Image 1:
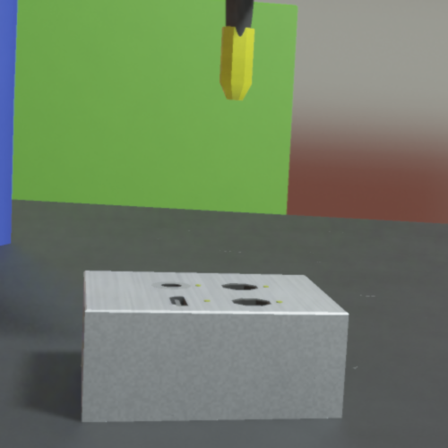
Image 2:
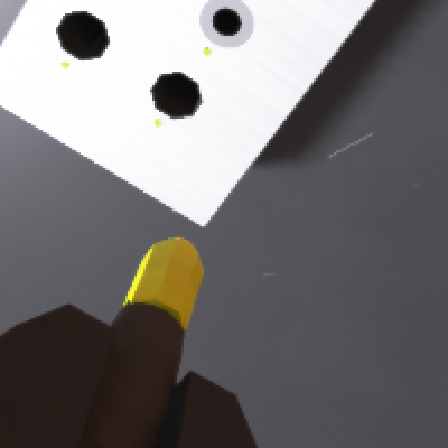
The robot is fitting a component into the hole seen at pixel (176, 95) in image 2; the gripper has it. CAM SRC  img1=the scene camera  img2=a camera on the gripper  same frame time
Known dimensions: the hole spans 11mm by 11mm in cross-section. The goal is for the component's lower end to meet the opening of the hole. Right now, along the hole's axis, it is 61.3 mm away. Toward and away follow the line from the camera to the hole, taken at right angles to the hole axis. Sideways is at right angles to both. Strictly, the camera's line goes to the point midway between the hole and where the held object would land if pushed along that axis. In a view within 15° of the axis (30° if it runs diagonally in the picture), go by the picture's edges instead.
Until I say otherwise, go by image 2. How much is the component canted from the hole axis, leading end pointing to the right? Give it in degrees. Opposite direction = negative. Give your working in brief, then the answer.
Leading end at [179, 249]
50 mm back along its center line: [110, 439]
If it were straight, that would be at [111, 439]
The difference has a component of 0.2 px to the left
At about 7.3 px/mm, that's 0.2 / 7.3 = 0.0 mm
Its tail end leans asin(0.0 / 50) = 0° that way
Answer: 0
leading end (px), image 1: [234, 100]
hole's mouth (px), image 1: [239, 286]
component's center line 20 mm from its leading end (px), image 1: [237, 39]
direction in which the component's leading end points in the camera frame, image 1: [-0.07, 0.99, 0.15]
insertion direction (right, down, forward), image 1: [-0.07, 0.99, 0.15]
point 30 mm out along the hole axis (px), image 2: [149, 150]
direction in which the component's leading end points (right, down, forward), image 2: [0.00, -0.48, 0.87]
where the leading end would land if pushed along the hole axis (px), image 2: [227, 114]
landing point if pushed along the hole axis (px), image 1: [225, 279]
